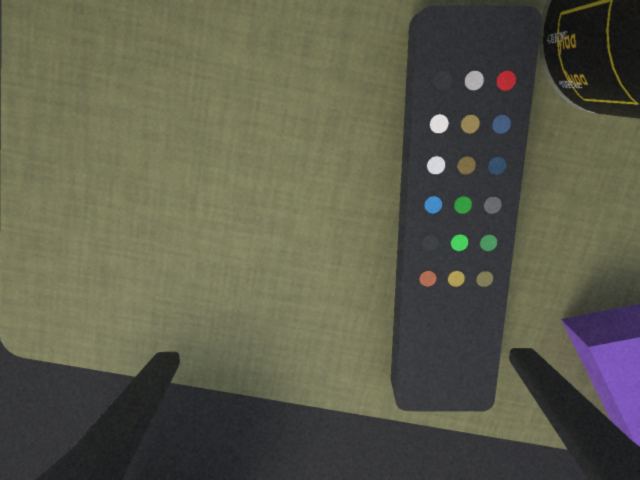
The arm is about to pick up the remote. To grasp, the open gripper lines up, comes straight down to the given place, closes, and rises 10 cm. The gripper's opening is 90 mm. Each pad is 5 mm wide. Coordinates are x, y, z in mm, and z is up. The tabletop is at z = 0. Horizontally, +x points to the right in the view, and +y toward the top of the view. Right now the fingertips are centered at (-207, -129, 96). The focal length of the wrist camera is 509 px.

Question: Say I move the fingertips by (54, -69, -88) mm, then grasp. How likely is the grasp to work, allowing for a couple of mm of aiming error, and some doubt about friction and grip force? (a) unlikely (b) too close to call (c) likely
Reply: b
